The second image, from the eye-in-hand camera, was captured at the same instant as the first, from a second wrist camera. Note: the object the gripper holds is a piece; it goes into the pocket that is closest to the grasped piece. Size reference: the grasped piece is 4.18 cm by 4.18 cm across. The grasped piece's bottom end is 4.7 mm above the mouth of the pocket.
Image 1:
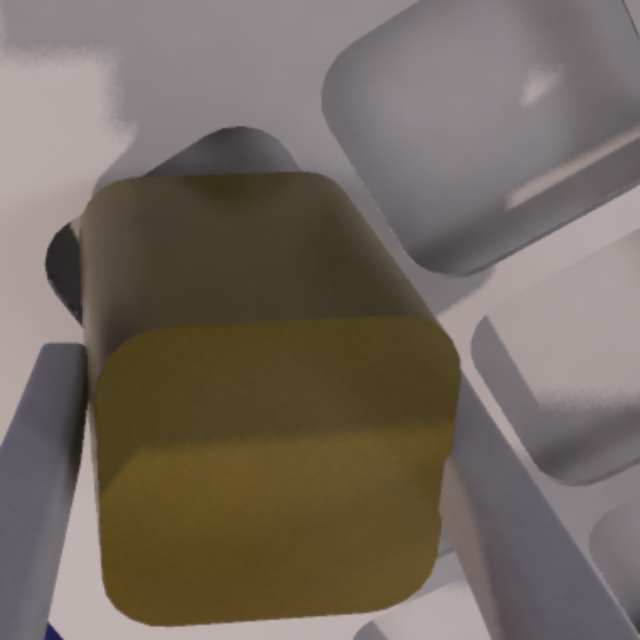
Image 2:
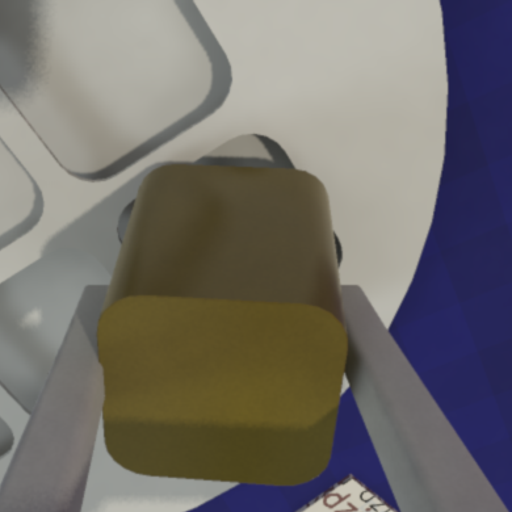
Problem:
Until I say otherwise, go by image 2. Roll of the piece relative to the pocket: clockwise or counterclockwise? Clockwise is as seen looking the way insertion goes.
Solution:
clockwise
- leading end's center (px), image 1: (216, 302)
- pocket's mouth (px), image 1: (212, 286)
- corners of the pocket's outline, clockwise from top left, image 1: (21, 252), (257, 102), (395, 318), (173, 440)
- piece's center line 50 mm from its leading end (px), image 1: (274, 476)
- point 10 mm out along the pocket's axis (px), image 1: (214, 316)
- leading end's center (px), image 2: (230, 250)
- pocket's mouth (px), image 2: (230, 243)
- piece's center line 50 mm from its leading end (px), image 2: (218, 394)
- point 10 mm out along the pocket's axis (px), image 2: (233, 263)
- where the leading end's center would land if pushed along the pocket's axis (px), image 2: (228, 241)
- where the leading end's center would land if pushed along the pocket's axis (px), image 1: (214, 289)
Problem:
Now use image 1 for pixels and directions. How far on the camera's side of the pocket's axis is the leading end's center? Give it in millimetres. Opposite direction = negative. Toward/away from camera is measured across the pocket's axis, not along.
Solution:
-0.6
